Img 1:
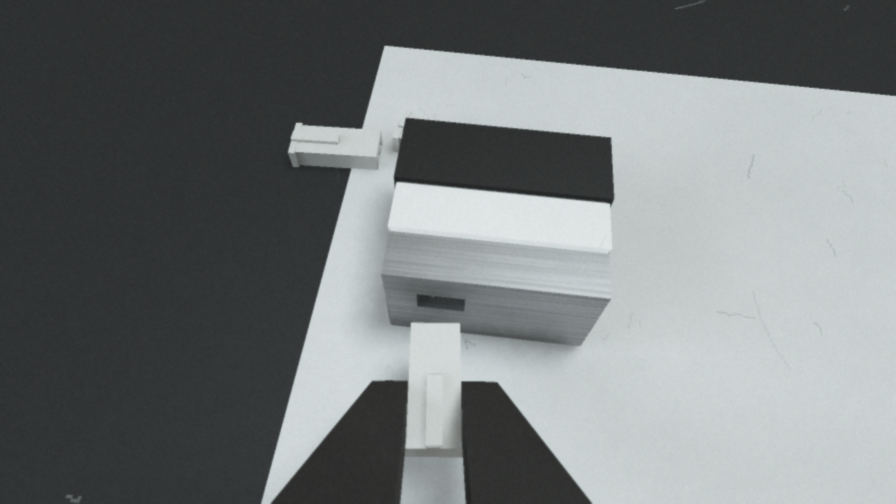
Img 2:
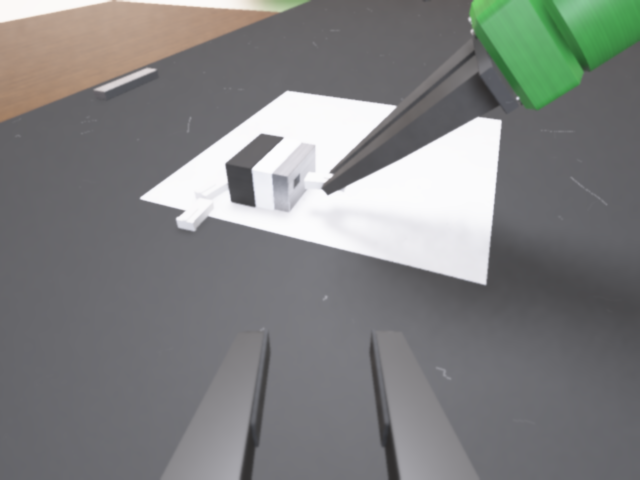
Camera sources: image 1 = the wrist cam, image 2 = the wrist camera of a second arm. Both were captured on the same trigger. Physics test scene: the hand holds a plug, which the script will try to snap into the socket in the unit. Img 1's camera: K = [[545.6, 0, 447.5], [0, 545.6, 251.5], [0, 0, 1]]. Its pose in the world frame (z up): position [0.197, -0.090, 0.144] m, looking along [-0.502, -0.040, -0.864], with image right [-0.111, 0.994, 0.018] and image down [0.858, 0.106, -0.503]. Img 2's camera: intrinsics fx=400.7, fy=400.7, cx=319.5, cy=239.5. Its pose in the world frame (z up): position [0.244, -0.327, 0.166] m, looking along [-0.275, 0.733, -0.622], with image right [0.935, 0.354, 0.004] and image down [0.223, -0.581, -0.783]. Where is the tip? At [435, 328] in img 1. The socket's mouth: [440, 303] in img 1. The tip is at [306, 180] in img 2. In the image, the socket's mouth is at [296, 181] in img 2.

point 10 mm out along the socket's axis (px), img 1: [435, 340]
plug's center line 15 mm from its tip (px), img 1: [434, 389]
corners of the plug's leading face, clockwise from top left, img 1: [411, 322], [460, 322], [458, 334], [412, 334]
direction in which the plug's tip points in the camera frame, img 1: [0.00, -0.83, 0.56]
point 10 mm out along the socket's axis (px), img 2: [309, 183]
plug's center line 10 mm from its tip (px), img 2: [320, 181]
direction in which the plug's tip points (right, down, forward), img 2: [-0.97, -0.11, 0.23]
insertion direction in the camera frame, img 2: [-0.94, -0.22, 0.27]
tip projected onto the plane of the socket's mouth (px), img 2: [296, 178]
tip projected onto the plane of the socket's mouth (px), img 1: [439, 299]
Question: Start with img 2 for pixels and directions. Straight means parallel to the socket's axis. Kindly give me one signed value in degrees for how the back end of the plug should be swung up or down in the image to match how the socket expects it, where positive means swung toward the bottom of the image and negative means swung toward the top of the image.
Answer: +6.4°
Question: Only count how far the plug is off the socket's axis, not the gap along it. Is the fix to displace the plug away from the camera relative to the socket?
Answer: Yes
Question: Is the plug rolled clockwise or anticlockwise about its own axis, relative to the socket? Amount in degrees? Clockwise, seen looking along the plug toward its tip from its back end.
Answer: 0.2 deg clockwise
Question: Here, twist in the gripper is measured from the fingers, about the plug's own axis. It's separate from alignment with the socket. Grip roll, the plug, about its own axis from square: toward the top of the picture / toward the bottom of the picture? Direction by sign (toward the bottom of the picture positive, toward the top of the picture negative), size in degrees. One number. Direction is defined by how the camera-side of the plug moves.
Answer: 0.0
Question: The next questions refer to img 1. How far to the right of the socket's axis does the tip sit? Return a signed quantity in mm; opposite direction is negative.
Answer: 0
